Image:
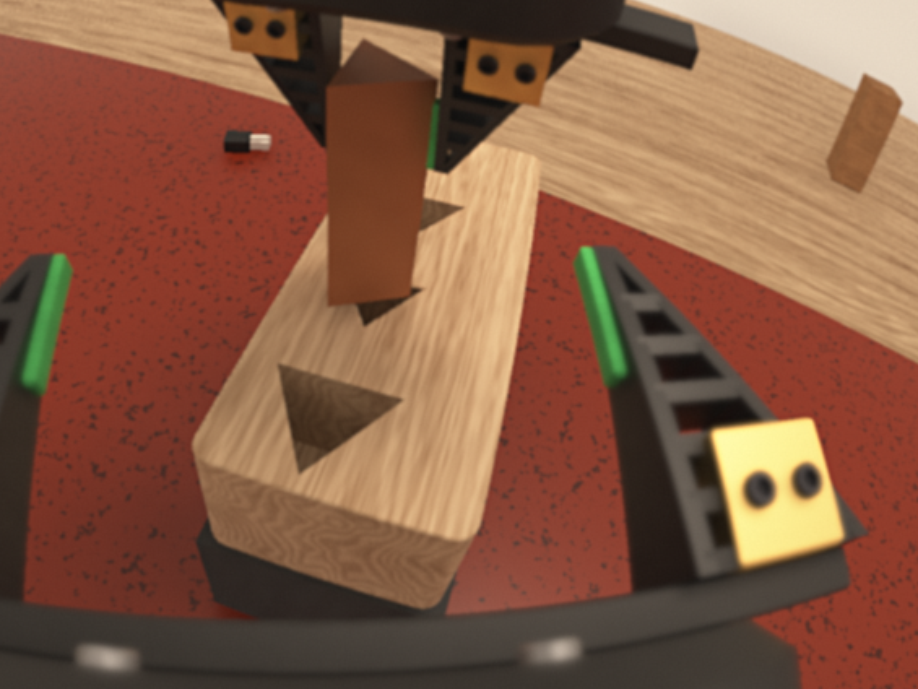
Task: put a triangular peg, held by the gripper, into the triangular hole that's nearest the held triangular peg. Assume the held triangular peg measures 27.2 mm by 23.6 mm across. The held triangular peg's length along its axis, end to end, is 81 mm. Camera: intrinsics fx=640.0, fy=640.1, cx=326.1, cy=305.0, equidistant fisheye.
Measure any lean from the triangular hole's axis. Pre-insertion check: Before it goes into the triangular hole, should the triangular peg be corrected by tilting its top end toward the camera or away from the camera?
Its top end should be tilted 7° away from the camera.
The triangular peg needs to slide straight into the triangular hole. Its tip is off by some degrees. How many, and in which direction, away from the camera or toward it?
7 degrees, away from the camera.
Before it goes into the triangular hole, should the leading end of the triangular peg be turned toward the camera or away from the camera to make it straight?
toward
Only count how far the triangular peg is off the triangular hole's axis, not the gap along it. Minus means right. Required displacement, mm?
-4.9 mm
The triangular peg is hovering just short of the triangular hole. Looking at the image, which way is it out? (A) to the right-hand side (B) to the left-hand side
B
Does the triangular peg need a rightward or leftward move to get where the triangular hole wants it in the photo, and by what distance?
Rightward, 4.9 mm
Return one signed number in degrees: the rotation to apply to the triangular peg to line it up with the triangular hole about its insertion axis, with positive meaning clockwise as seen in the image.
-31
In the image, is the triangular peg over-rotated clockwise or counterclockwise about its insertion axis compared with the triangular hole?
clockwise
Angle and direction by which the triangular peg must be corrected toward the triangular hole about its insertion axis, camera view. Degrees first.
31° counterclockwise
